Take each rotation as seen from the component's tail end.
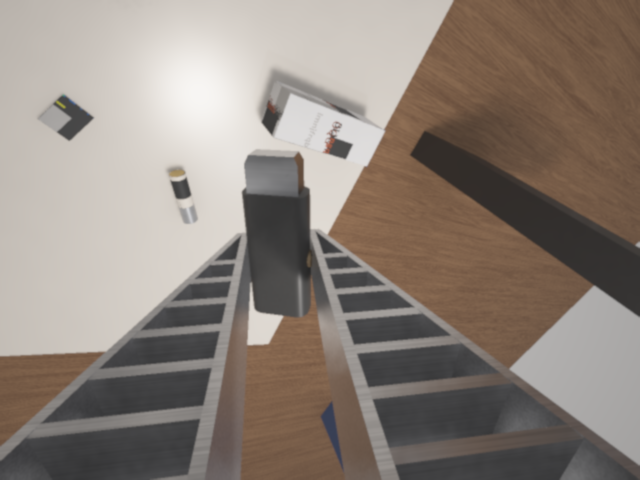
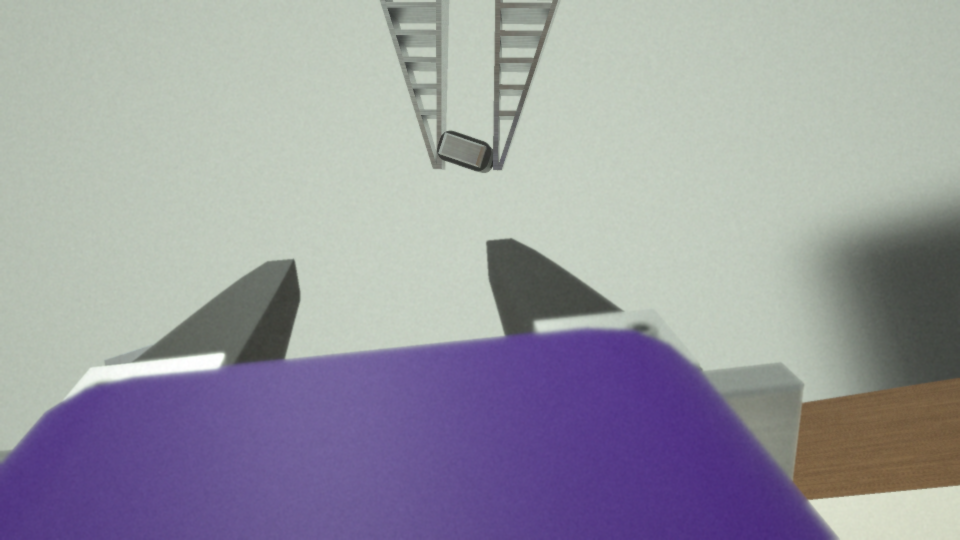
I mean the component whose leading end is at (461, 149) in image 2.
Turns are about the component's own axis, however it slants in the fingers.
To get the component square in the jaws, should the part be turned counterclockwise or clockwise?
clockwise
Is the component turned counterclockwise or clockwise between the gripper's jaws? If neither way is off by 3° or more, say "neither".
counterclockwise
